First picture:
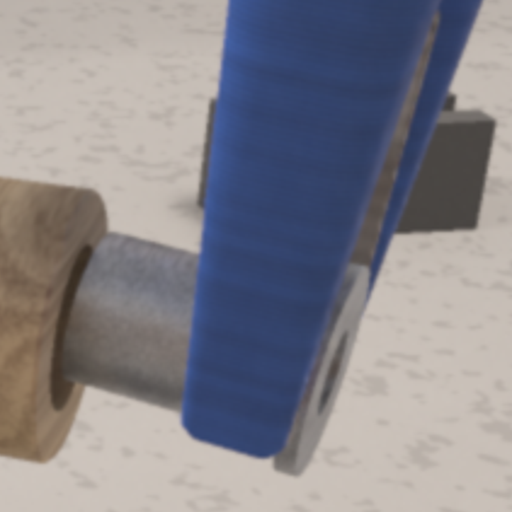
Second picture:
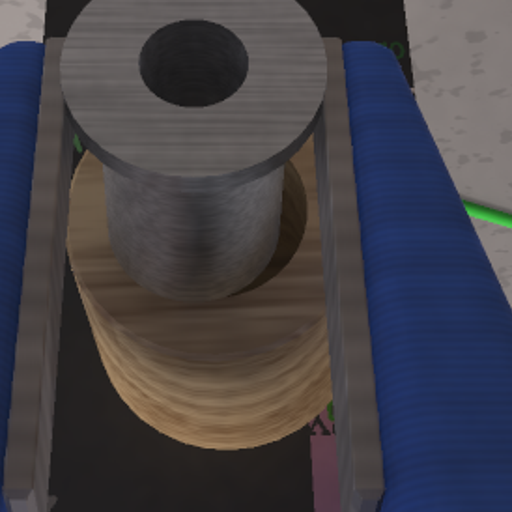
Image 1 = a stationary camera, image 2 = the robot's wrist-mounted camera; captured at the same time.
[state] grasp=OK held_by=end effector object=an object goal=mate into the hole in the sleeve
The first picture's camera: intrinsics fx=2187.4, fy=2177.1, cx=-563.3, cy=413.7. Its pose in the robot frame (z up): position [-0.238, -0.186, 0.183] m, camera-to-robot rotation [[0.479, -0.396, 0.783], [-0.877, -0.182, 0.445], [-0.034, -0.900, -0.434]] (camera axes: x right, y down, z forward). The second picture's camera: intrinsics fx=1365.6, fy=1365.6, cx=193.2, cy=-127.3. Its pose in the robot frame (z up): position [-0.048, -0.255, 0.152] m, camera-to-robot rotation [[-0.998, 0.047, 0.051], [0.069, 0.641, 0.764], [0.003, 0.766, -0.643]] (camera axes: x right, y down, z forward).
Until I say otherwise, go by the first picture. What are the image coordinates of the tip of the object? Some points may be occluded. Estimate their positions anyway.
[90, 306]

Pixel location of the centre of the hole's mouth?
[73, 328]

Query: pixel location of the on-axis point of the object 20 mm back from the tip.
[305, 365]

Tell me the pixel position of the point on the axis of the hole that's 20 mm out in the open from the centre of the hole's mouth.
[295, 364]

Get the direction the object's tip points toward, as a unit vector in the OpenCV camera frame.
[-0.84, -0.29, 0.45]

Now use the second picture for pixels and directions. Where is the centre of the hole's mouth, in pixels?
[214, 208]

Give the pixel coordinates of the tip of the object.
[193, 222]

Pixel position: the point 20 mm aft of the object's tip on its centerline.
[193, 81]

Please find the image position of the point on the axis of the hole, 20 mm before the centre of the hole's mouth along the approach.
[199, 89]

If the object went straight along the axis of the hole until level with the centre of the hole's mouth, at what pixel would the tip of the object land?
[194, 228]

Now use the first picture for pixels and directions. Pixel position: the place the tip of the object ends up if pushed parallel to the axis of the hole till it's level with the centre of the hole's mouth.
[79, 304]

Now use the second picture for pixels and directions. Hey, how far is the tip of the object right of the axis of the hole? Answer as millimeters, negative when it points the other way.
-2

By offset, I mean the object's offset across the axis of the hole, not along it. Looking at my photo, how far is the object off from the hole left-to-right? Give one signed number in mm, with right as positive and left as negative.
-2 mm

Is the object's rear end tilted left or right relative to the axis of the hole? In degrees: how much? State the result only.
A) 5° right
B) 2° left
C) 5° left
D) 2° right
A

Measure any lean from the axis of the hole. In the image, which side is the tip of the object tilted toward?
Left

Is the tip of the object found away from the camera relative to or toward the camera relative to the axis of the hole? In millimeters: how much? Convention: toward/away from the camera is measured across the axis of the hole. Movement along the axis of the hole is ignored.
Toward, 2 mm

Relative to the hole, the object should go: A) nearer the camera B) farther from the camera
B

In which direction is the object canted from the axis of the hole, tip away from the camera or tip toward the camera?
Toward

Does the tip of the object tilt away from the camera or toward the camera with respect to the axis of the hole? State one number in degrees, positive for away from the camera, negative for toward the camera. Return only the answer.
-5

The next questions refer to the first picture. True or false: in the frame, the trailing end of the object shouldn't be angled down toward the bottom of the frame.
True

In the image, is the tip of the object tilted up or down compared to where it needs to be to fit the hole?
up
